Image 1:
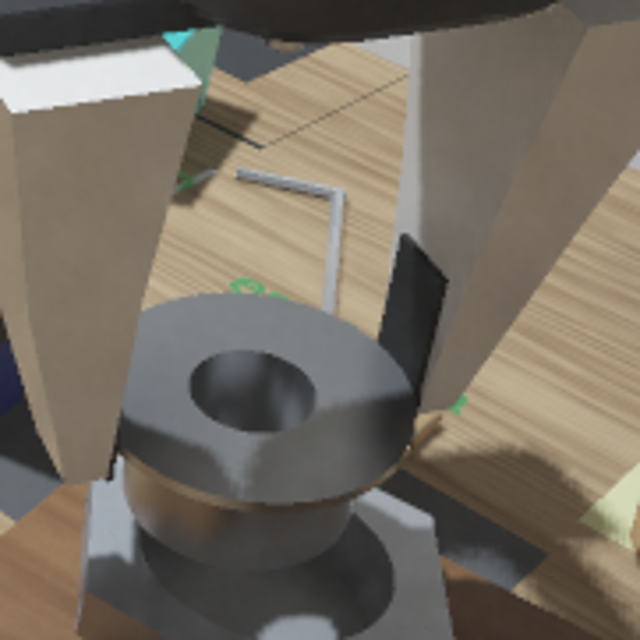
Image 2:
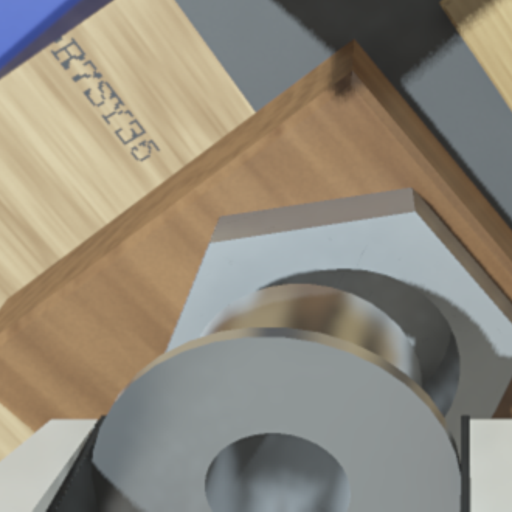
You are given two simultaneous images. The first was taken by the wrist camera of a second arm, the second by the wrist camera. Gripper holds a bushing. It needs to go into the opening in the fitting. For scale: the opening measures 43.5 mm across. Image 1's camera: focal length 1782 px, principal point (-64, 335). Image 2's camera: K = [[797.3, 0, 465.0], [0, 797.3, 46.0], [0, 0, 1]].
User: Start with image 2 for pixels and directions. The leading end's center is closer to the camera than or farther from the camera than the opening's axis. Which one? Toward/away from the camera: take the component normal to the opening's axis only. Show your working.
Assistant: Image 2: leading end at (306, 383), opening at (340, 376)
Image 1: leading end at (236, 487), opening at (266, 552)
Let g be the gap along the axis, d the offset away from image 2's camera, and s the offset to the right in image 2
s ≈ -5.6 mm
In image 2 it looks 1.0 mm out along the axis: 0.61 g + 0.79 d + 0.02 s = 1.0
In image 1 it looks 8.8 mm out along the axis: 0.78 g - 0.54 d + 0.31 s = 8.8
Solving: g = 9.4 mm, d = -5.9 mm
Final answer: closer
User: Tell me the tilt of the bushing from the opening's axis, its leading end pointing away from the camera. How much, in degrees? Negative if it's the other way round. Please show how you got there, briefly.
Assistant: If it were straight, the bushing would be seen about 38° from end-on
It's seen about 42° from end-on
Its rear end leans 42 - 38 = 4° farther from the camera, so its leading end points closer to the camera
Final answer: -4
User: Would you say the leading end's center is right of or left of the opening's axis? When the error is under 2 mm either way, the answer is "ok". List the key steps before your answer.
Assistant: Leading end at (306, 383), opening at (340, 376)
Gap along the axis ≈ 9.5 mm
Pushed straight in, it lands at (310, 347)
Its miss has a component of 32.0 px left
Scale that way ≈ 5.67 px/mm
Offset = 32.0 / 5.67 = 5.6 mm
Final answer: left
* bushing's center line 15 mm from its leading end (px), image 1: (247, 420)
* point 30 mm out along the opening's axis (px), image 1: (308, 410)
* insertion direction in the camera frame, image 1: [-0.12, 0.82, 0.56]
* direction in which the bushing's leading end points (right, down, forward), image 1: [-0.02, 0.78, 0.63]
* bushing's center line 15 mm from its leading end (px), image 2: (287, 455)
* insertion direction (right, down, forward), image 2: [-0.12, -0.27, 0.96]
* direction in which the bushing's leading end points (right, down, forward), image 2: [0.00, -0.31, 0.95]
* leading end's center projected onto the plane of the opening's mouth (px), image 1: (224, 530)
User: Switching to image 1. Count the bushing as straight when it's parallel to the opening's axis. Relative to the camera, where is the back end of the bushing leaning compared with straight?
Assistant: Toward the camera
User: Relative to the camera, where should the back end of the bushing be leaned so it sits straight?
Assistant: Away from the camera
